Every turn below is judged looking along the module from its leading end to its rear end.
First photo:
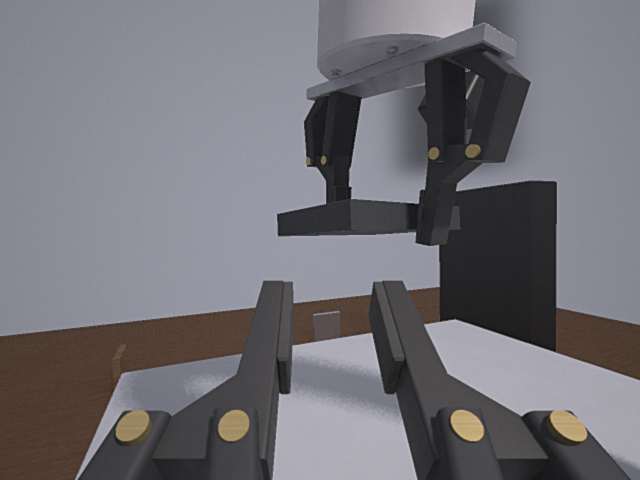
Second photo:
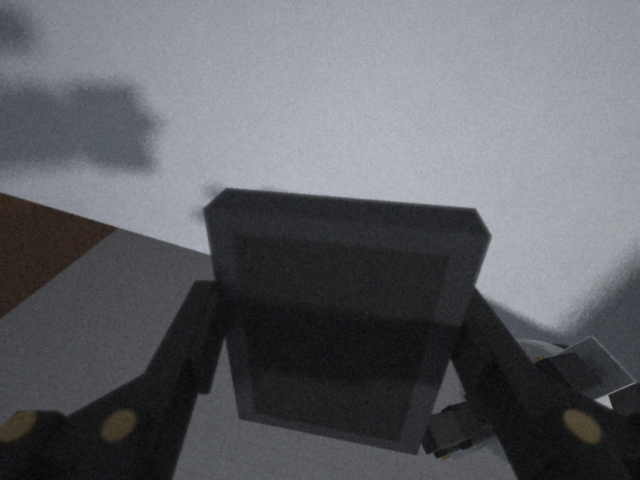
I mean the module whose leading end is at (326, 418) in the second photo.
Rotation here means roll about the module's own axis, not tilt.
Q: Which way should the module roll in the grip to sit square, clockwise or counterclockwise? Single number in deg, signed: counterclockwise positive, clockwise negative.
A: -11
